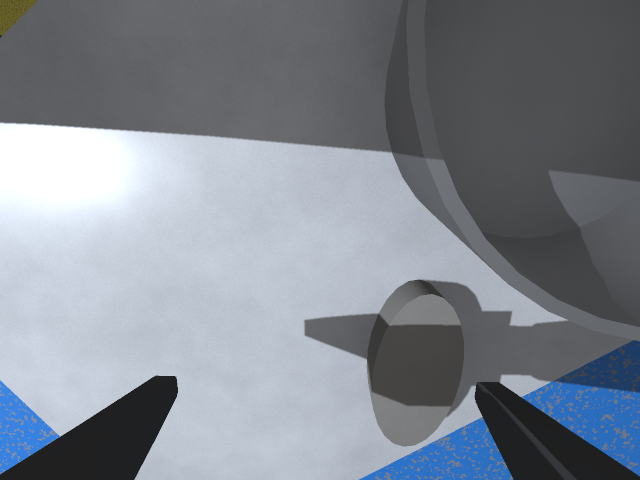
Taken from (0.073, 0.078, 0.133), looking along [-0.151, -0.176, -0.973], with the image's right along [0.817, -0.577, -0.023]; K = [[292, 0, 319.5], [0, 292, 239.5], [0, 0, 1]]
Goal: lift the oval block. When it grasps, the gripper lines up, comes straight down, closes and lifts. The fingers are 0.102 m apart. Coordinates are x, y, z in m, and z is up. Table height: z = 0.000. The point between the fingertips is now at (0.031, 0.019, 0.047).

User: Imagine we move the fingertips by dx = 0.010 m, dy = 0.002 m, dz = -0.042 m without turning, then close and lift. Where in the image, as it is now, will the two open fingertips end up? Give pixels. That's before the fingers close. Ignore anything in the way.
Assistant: (233, 309) and (448, 312)

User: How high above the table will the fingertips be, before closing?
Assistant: 0.006 m

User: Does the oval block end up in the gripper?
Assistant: No.

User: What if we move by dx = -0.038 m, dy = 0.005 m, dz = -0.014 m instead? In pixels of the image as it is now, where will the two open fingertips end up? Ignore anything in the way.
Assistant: (116, 396) and (367, 401)

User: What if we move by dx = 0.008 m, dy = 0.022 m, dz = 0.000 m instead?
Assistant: (150, 323) and (464, 328)
